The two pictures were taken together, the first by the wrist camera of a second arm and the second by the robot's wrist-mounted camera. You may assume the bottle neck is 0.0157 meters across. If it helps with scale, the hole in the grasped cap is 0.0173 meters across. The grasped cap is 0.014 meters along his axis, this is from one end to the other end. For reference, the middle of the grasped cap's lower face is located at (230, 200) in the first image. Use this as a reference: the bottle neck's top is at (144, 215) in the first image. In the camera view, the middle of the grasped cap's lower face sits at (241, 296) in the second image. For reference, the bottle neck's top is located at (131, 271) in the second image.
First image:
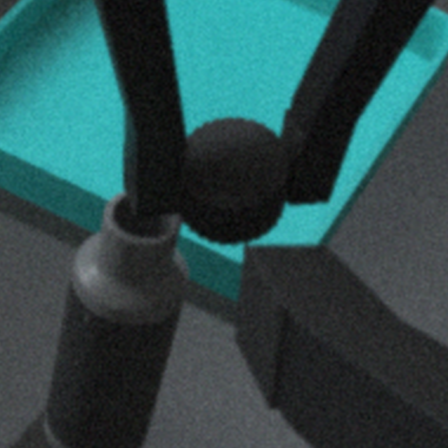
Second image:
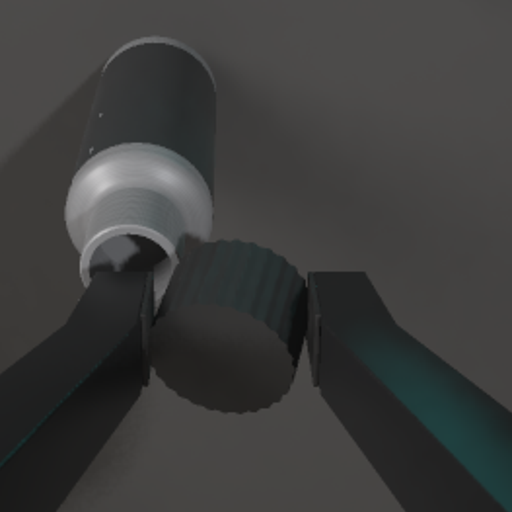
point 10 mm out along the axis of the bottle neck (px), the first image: (152, 180)
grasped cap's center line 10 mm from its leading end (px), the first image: (231, 172)
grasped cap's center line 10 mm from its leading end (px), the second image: (225, 342)
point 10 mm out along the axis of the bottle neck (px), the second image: (125, 306)
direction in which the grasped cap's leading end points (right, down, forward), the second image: [0.23, -0.67, 0.71]
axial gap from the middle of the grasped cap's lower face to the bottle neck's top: 0.44 cm
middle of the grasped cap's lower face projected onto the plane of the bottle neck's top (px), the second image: (241, 281)
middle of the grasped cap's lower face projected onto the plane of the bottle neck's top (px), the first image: (226, 215)
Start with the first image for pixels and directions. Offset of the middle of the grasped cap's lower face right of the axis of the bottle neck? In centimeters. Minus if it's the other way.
1.59
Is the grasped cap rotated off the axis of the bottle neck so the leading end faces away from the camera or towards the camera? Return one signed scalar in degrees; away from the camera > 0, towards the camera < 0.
15
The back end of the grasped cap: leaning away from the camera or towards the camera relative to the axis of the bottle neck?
towards
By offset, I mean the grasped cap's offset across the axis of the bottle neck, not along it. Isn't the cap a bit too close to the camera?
No
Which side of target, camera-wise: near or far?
Far.
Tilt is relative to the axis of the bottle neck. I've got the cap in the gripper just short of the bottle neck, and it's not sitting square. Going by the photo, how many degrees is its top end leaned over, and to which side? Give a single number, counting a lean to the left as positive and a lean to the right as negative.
8°
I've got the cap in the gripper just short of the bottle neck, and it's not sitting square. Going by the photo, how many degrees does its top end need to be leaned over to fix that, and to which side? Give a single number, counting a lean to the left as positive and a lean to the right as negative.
-8°
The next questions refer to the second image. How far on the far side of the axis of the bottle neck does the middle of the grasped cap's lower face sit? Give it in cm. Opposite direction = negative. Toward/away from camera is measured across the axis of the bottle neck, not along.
0.04
